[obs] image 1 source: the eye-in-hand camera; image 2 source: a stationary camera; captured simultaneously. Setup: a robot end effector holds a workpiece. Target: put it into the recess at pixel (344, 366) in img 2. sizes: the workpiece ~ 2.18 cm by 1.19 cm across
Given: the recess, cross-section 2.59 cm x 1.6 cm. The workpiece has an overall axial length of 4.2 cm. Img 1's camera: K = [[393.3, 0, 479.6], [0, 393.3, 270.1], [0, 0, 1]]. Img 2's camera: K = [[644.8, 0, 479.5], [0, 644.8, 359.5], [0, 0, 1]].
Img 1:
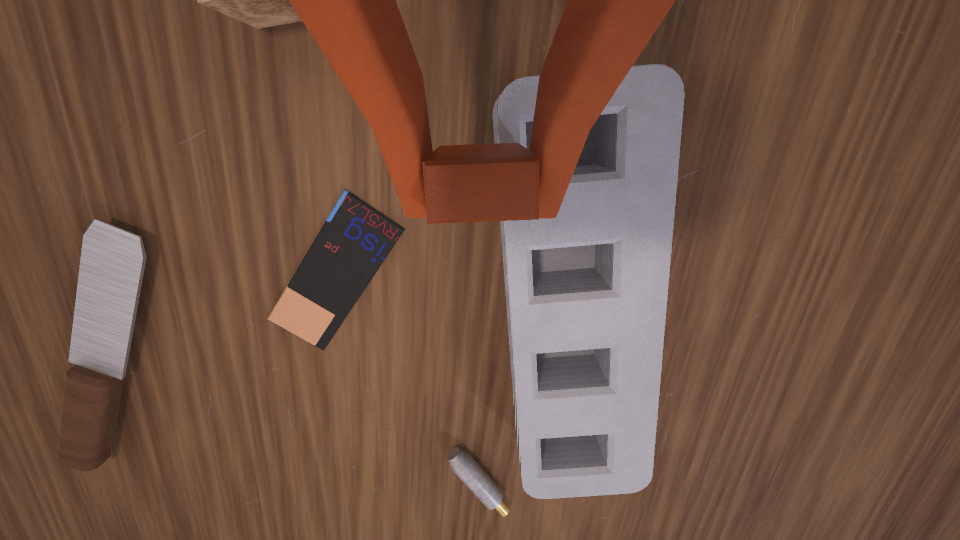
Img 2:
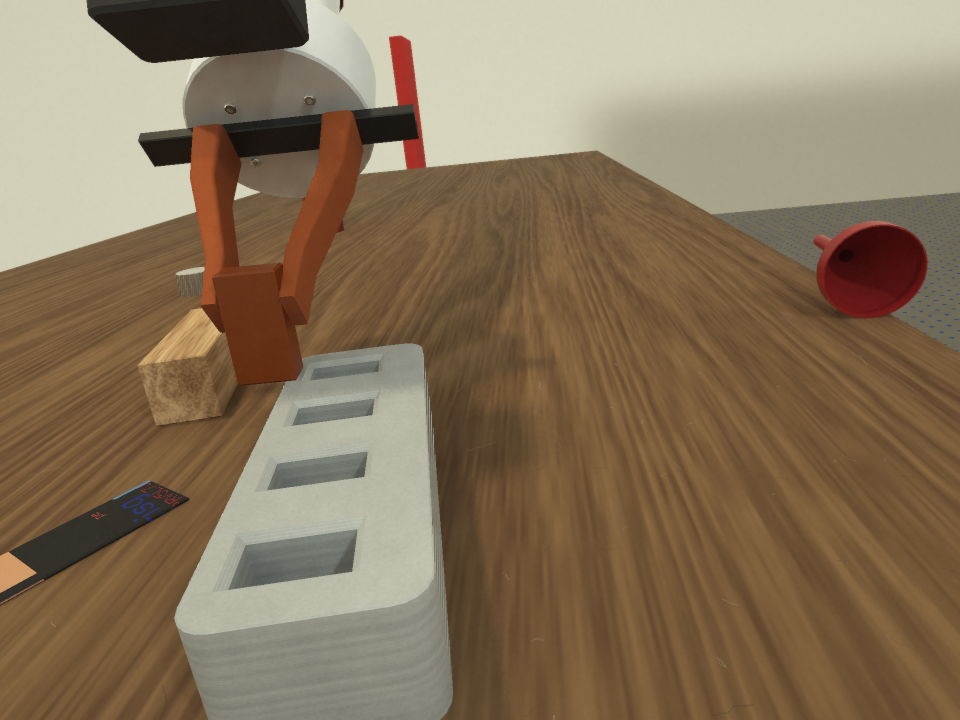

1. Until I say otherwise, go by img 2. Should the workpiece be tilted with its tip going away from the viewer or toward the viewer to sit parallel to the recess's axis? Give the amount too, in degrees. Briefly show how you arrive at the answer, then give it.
Tip at (272, 377)
30 mm back along its center line: (254, 301)
If it were straight, that would be at (254, 301)
The difference has a component of 0.4 px toward the viewer
At about 0.63 px/mm, that's 0.4 / 0.63 = 0.6 mm
Its rear end leans asin(0.6 / 30) = 1° that way, so its tip points away from the viewer
Answer: 1 degree toward

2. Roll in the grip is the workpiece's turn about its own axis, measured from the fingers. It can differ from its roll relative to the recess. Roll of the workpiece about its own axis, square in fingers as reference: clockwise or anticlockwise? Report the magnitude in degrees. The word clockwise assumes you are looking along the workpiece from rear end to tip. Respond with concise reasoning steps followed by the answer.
Across its tip, its midline runs from (245, 380) to (298, 374)
Square in the fingers, that would run from (245, 379) to (298, 375)
So it's rolled about 2° anticlockwise
Answer: 2 degrees anticlockwise

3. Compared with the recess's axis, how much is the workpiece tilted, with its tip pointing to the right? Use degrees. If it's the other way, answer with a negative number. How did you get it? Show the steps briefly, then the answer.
Tip at (272, 377)
30 mm back along its center line: (254, 301)
If it were straight, that would be at (254, 301)
The difference has a component of 0.6 px to the right
At about 2.9 px/mm, that's 0.6 / 2.9 = 0.2 mm
Its rear end leans asin(0.2 / 30) = 0° that way
Answer: 0

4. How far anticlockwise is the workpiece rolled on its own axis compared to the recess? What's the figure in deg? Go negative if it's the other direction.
-3
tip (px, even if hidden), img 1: (479, 165)
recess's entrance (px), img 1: (573, 147)
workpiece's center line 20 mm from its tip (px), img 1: (480, 175)
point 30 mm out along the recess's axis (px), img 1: (604, 155)
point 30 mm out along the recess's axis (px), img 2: (330, 291)
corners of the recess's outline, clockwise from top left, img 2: (313, 364), (378, 355), (376, 370), (307, 379)
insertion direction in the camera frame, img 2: [0.10, 0.93, 0.35]
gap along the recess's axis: 0.4 mm
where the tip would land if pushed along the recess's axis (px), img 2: (272, 378)
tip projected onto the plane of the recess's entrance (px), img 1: (479, 165)

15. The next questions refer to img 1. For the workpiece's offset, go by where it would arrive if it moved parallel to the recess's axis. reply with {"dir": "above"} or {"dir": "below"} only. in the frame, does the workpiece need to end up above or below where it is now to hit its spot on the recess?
{"dir": "above"}
